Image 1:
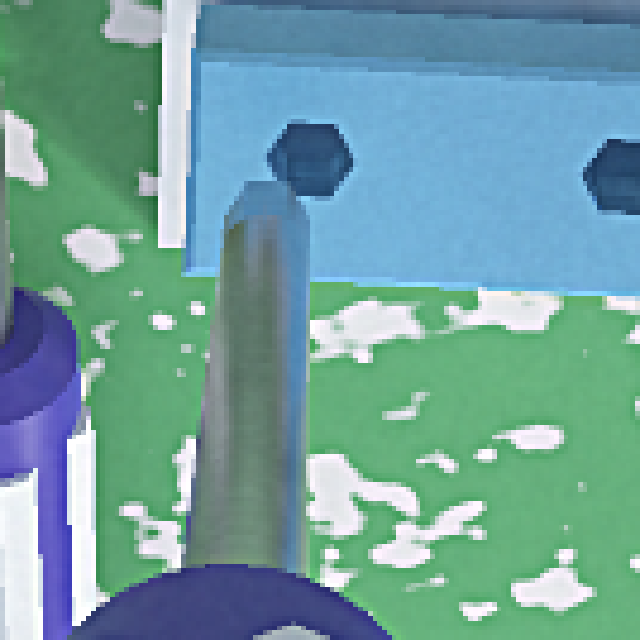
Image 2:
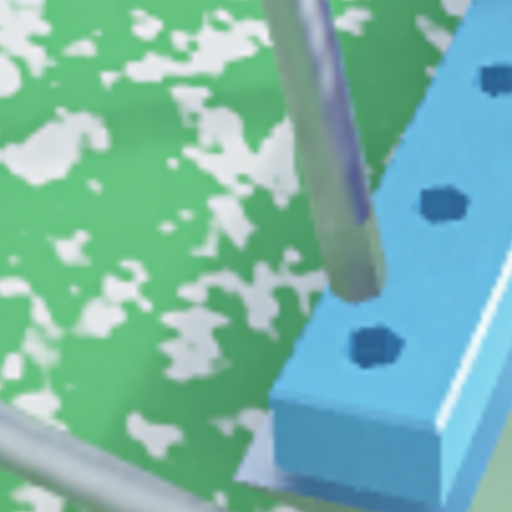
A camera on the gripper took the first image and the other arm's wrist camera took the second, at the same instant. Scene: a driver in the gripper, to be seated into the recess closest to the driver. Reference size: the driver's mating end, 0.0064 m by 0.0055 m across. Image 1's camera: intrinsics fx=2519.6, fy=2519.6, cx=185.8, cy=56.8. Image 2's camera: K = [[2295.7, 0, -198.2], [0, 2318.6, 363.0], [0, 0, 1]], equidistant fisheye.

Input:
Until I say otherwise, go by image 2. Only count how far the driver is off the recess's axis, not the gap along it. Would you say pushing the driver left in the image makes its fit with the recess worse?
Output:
Yes

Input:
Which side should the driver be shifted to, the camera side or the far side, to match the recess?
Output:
The far side, 3 mm.

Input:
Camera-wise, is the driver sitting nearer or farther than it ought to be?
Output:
nearer

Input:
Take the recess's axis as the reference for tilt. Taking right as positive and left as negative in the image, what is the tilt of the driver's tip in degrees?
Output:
7°

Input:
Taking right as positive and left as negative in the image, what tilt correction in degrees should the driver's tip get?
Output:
-7°

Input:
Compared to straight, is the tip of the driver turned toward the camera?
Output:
Yes
